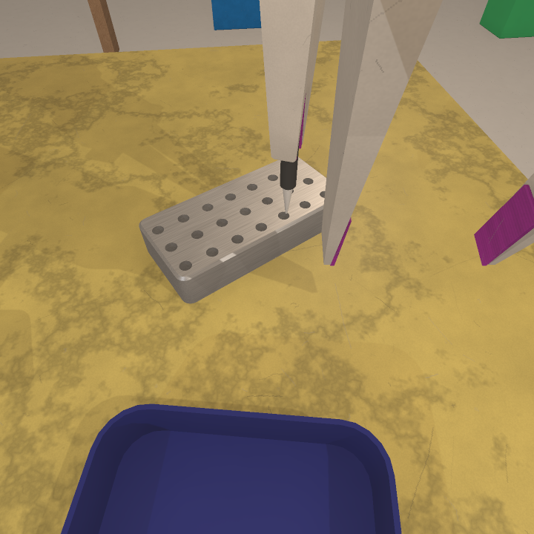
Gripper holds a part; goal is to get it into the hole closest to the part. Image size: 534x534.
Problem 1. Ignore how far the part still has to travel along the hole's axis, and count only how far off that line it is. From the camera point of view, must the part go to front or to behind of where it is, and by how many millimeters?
To front, 3 mm

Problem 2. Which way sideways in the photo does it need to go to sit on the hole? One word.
left
